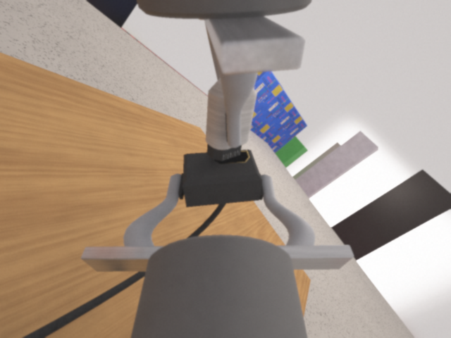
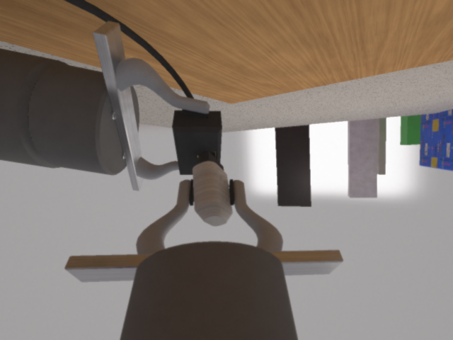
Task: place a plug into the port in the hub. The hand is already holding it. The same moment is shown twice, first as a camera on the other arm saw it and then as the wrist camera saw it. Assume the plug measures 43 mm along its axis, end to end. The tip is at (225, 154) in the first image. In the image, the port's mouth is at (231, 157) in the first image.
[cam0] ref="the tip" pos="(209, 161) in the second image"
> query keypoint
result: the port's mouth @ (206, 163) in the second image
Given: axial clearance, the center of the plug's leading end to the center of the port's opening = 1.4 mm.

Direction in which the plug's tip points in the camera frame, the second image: [-0.14, -0.83, 0.55]
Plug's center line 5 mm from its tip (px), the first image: (226, 146)
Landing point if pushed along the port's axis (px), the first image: (225, 156)
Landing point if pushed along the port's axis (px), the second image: (209, 160)
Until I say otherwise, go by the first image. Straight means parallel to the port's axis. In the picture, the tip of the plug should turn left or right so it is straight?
right
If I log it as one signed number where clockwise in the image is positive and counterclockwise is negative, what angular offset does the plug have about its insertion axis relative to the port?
-30.9°
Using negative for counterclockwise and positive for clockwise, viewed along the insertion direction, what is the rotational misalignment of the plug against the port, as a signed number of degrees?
-30.9°
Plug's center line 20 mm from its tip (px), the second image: (211, 186)
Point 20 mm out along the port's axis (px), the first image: (232, 127)
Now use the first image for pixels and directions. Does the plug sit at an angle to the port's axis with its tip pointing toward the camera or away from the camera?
Toward
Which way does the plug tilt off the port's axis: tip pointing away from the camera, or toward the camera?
Toward
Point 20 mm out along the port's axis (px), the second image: (207, 186)
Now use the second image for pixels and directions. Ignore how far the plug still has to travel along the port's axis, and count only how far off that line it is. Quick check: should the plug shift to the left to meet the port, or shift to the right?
It should shift to the left.
